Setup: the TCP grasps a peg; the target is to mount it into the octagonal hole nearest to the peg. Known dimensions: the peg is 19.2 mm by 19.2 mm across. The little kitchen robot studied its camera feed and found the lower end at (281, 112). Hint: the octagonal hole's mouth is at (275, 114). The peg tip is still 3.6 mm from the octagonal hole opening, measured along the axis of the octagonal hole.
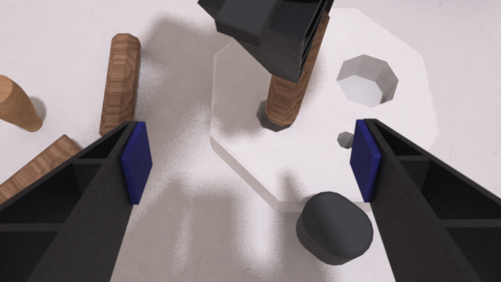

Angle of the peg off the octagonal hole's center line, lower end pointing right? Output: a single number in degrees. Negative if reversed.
-3.3
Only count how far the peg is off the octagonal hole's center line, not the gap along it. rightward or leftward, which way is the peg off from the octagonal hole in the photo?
rightward
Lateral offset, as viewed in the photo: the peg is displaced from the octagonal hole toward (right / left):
Right
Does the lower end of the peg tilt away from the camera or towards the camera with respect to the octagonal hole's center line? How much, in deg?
8.1 deg towards
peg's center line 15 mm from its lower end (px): (285, 98)
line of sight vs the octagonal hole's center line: 27.6 deg
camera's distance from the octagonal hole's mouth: 24.6 cm
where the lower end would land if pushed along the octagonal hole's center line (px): (281, 115)
